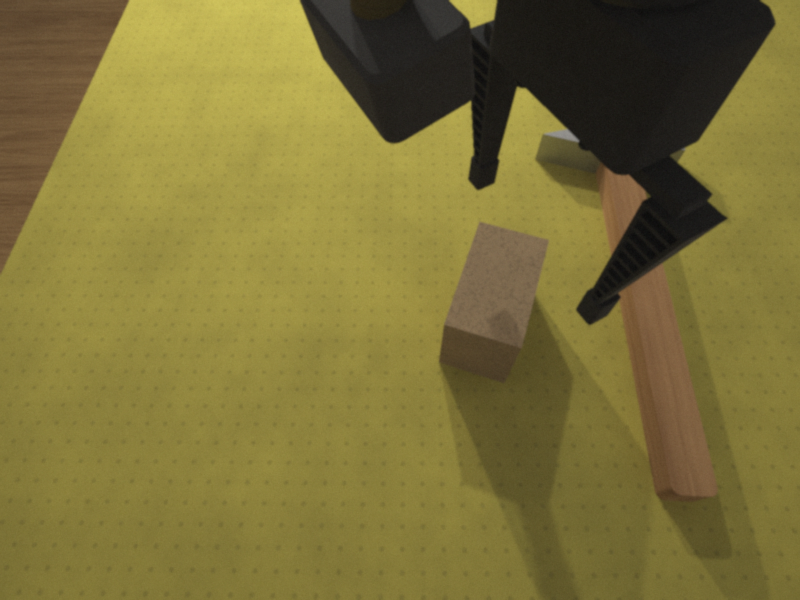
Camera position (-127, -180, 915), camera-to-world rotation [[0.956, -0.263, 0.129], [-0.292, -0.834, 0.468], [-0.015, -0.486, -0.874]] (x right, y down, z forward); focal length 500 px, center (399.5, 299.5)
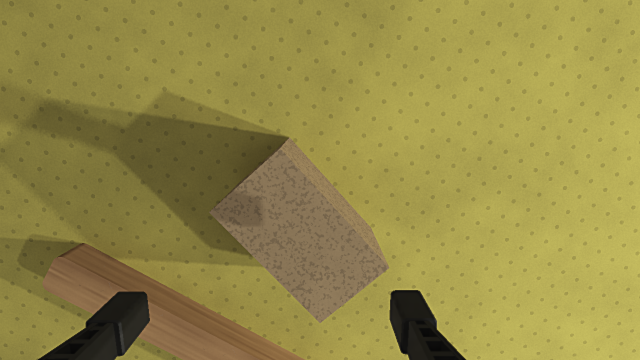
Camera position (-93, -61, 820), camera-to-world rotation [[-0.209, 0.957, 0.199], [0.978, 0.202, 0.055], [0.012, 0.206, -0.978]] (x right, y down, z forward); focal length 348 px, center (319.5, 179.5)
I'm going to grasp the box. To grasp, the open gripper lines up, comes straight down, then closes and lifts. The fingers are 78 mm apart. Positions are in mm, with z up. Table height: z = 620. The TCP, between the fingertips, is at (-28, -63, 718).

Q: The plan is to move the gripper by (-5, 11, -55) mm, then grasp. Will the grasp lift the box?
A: Yes

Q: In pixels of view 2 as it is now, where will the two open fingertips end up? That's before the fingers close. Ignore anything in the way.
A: (227, 236) and (390, 235)

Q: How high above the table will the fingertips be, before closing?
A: 43 mm
